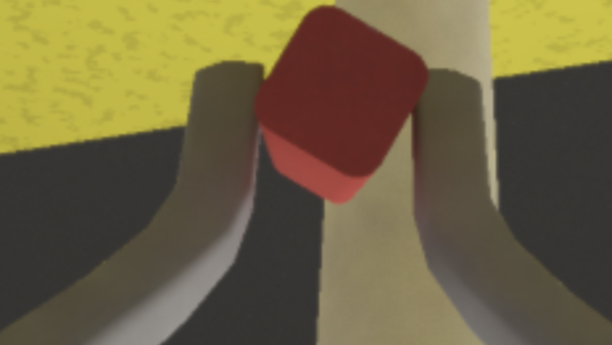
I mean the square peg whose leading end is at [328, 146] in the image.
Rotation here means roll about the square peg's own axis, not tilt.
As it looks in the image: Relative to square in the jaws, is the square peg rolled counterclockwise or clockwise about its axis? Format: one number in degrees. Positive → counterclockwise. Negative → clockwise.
-28
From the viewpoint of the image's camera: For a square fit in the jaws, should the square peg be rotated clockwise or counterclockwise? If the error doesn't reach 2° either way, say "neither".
Counterclockwise
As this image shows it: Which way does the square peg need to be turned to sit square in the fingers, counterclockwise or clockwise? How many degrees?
Counterclockwise, 28°
